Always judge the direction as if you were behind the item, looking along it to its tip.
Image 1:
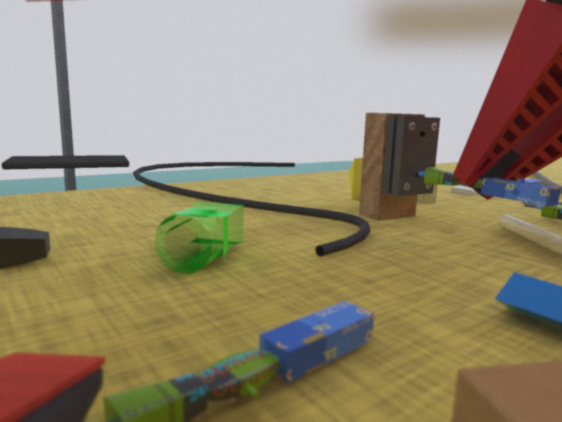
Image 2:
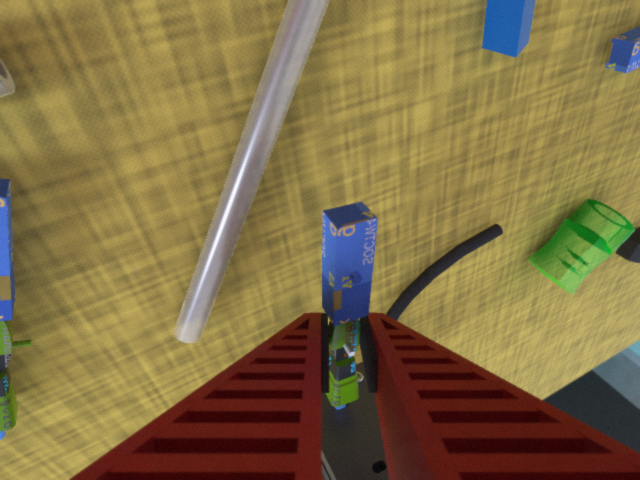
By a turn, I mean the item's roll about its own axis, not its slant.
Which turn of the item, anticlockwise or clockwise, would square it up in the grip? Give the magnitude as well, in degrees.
23.1° clockwise
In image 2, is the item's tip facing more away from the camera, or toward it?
away
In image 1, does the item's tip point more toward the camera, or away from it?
away
